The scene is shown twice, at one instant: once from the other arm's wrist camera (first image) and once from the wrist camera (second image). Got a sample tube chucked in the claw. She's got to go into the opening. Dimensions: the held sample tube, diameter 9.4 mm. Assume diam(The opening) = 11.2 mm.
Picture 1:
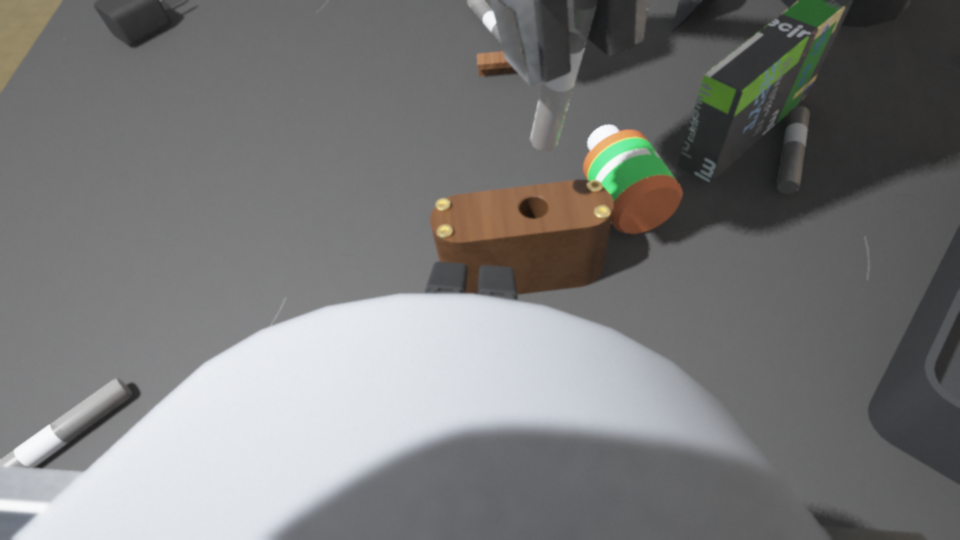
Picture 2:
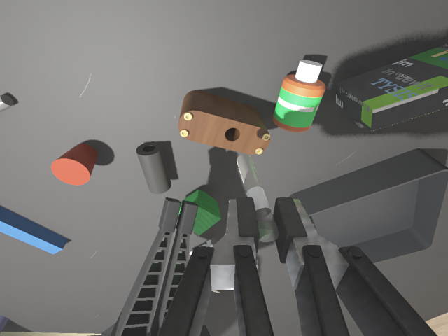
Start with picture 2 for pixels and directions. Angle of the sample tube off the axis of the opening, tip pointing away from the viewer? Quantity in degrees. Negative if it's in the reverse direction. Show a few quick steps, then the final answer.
If it were straight, the sample tube would be seen about 37° from end-on
It's seen about 47° from end-on
Its rear end leans 47 - 37 = 10° away from the viewer, so its tip points toward the viewer
Answer: -10

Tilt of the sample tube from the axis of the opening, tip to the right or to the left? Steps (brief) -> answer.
Tip at x=243, y=158
50 mm back along its center line: x=268, y=231
If it were straight, that would be at x=259, y=223
The difference has a component of 7.8 px to the right
At about 2.18 px/mm, that's 7.8 / 2.18 = 3.6 mm
Its rear end leans asin(3.6 / 50) = 4° that way, so its tip points to the left
Answer: Left

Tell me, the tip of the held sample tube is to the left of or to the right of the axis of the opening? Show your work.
Tip at x=243, y=158, opening at x=232, y=134
Gap along the axis ≈ 30.6 mm
Pushed straight in, it lands at x=238, y=134
Its miss has a component of 5.4 px to the right
Scale that way ≈ 1.35 px/mm
Offset = 5.4 / 1.35 = 4.0 mm
Answer: Right
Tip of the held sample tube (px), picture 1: x=543, y=142
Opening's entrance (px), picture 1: x=533, y=206
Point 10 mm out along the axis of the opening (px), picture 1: x=533, y=188
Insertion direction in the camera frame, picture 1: [0.08, 0.57, 0.82]
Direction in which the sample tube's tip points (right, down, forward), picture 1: [-0.07, 0.50, 0.86]
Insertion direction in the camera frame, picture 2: [-0.07, -0.62, 0.78]
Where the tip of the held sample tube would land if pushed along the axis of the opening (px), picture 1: x=542, y=202
